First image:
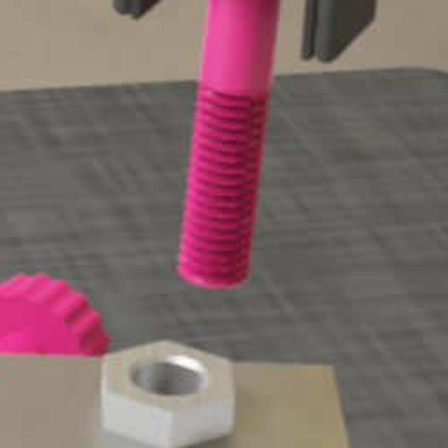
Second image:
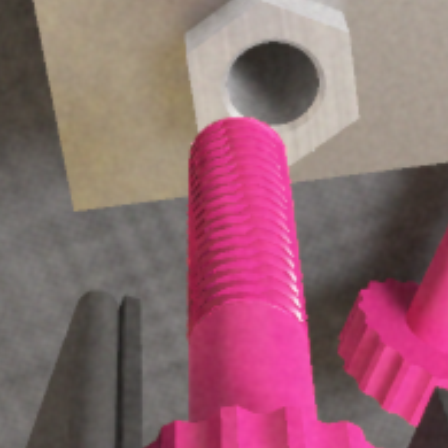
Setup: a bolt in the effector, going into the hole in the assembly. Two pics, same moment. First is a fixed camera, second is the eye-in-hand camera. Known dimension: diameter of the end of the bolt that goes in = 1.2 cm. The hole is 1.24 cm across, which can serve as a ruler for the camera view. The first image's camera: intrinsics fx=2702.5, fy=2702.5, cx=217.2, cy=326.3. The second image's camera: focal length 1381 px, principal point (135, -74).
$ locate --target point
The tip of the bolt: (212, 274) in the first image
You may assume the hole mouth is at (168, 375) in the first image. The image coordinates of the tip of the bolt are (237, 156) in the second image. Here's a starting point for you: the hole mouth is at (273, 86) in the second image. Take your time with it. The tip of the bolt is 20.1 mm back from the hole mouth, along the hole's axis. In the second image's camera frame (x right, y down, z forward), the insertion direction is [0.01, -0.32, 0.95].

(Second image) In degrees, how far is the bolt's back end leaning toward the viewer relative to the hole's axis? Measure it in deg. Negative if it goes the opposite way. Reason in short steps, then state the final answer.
Tip at (237, 156)
30 mm back along its center line: (246, 322)
If it were straight, that would be at (254, 300)
The difference has a component of 21.8 px away from the viewer
At about 8.67 px/mm, that's 21.8 / 8.67 = 2.5 mm
Its back end leans asin(2.5 / 30) = 5° that way, so its tip points toward the viewer
Answer: -5

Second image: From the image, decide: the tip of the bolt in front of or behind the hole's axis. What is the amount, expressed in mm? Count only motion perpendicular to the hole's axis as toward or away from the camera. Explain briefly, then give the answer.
The second image: tip at (237, 156), hole at (273, 86)
The first image: tip at (212, 274), hole at (168, 375)
Let g be the gap along the axis, d the offset away from the second image's camera, and s the offset to the right in the second image
s ≈ -5.8 mm
In the second image it looks 7.4 mm out along the axis: 0.43 g + 0.9 d + 0.03 s = 7.4
In the first image it looks 17.2 mm out along the axis: 0.87 g + 0.49 d - 0.05 s = 17.2
Solving: g = 20.1 mm, d = -1.2 mm
Answer: in front, 1.2 mm

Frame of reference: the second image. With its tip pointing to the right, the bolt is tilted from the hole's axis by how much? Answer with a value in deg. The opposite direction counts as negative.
2

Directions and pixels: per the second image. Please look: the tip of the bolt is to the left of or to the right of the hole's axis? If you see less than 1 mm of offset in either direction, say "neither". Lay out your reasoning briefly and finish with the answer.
Tip at (237, 156), hole at (273, 86)
Gap along the axis ≈ 20.1 mm
Pushed straight in, it lands at (228, 85)
Its miss has a component of 43.8 px to the left
Scale that way ≈ 7.52 px/mm
Offset = 43.8 / 7.52 = 5.8 mm
Answer: left
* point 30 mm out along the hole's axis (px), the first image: (181, 216)
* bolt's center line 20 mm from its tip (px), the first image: (226, 161)
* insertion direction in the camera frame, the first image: [-0.08, 0.88, 0.47]
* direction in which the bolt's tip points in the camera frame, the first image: [-0.11, 0.91, 0.39]
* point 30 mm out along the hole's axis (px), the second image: (295, 200)
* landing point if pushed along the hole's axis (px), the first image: (203, 380)

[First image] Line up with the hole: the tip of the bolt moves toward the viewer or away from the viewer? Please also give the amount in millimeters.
away, 0.6 mm
